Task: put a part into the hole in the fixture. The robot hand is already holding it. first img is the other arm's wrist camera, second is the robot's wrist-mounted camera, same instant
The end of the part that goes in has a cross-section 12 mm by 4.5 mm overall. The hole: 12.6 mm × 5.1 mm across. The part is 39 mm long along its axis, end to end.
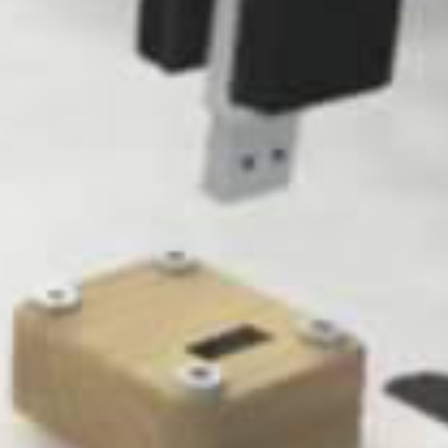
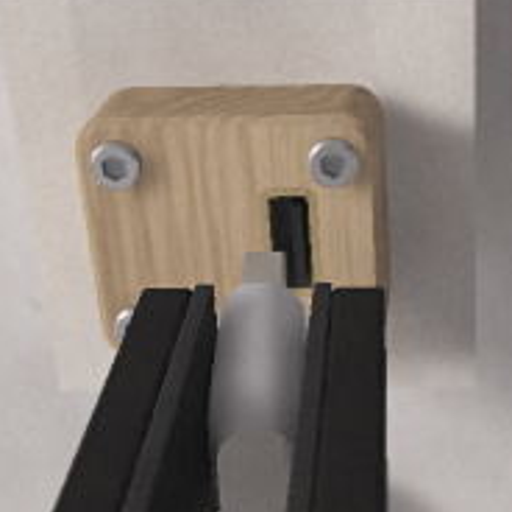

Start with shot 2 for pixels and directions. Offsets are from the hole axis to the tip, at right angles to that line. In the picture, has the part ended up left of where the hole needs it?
Yes
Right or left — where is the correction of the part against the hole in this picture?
Right
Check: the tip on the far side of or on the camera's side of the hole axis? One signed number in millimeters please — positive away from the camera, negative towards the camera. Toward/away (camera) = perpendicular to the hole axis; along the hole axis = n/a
-1.5
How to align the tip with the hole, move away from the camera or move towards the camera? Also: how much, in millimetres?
1.5 mm away
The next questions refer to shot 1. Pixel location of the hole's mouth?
(228,343)
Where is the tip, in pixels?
(245,190)
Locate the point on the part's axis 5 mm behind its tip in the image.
(250,156)
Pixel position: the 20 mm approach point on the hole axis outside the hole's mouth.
(236,201)
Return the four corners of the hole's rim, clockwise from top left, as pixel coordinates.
(179,348), (247,323), (276,338), (208,364)
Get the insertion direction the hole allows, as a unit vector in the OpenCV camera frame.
[0.00, 0.97, 0.25]
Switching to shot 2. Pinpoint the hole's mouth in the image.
(291,243)
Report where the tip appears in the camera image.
(267,300)
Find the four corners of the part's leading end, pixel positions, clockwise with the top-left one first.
(243,251), (284,250), (289,347), (250,348)
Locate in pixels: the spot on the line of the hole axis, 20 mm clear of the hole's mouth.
(270,309)
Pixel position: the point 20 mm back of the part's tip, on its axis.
(263,383)
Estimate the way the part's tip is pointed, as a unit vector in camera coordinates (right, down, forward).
[-0.08, -0.48, 0.87]
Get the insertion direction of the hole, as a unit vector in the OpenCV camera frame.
[0.03, -0.48, 0.88]
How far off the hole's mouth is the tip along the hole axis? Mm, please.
21.1 mm
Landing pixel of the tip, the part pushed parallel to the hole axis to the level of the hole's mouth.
(289,231)
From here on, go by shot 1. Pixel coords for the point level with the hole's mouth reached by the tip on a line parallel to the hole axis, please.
(236,339)
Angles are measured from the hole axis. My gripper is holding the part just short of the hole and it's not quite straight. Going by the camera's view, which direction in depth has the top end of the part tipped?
Toward the camera
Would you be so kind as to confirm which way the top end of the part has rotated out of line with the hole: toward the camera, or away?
Toward
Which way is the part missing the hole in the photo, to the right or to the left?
It's missing it to the right.
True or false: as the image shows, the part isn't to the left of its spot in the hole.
True
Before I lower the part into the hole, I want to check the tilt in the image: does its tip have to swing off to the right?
Yes
